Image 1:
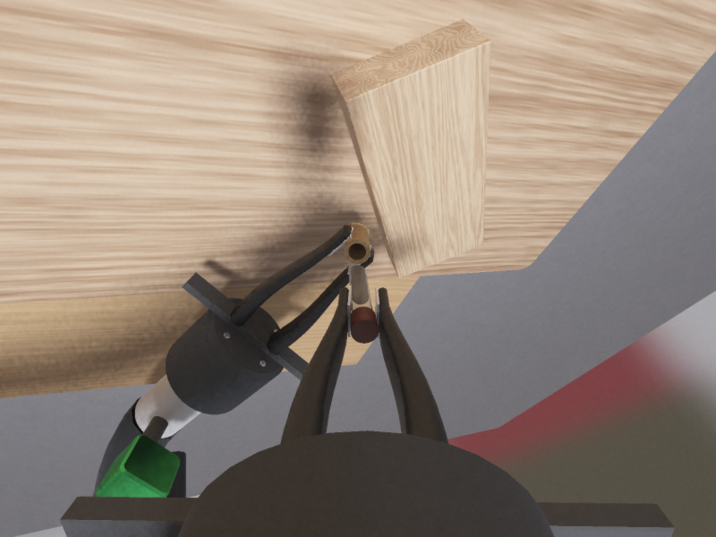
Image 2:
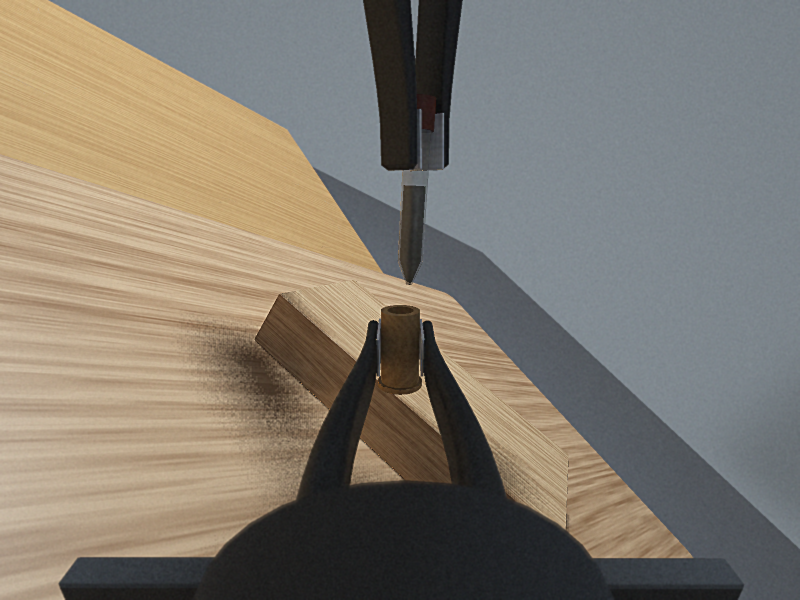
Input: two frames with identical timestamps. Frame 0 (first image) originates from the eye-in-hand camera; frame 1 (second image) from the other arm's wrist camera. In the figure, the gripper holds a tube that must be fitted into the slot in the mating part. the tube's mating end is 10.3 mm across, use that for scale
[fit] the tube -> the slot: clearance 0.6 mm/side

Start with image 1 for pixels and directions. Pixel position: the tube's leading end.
[356, 266]

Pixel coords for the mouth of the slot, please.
[357, 251]

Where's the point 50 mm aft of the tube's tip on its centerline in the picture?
[361, 307]

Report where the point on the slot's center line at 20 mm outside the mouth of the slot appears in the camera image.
[357, 263]

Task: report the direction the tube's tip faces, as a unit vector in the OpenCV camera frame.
[-0.05, -0.41, 0.91]

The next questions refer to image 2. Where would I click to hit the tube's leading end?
[408, 284]

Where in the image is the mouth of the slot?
[400, 310]

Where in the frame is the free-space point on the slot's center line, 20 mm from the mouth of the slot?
[400, 264]

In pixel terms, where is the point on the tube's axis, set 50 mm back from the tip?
[416, 157]

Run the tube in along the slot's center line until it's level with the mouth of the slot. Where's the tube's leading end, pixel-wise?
[408, 312]

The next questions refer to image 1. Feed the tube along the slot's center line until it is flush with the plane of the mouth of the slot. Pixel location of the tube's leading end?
[356, 259]

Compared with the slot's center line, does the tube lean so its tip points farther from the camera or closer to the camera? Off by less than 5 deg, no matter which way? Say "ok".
ok

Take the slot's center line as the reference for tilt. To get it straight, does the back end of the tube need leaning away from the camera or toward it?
Toward the camera

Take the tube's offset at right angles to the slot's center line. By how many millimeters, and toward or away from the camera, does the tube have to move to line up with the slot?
5.0 mm toward the camera.

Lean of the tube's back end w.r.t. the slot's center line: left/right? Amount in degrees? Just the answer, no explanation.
right, 2 deg

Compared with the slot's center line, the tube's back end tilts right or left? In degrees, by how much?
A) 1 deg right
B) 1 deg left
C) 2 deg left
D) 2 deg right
D

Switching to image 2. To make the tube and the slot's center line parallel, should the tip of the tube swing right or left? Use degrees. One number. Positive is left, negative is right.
-3
